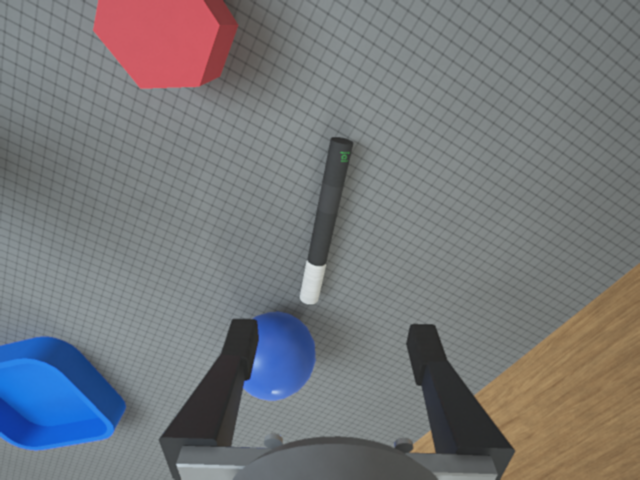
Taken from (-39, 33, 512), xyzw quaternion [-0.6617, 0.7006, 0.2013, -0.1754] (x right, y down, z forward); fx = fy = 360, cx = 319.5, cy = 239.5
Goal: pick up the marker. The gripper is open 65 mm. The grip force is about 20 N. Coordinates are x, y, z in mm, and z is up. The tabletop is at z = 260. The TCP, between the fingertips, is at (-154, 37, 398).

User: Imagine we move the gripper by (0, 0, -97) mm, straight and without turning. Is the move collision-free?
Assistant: Yes.

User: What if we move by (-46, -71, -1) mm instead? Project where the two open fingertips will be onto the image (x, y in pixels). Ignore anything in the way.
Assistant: (415, 390) and (546, 395)

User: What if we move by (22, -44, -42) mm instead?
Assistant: (352, 233) and (483, 236)

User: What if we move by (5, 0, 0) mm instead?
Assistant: (256, 320) and (408, 325)
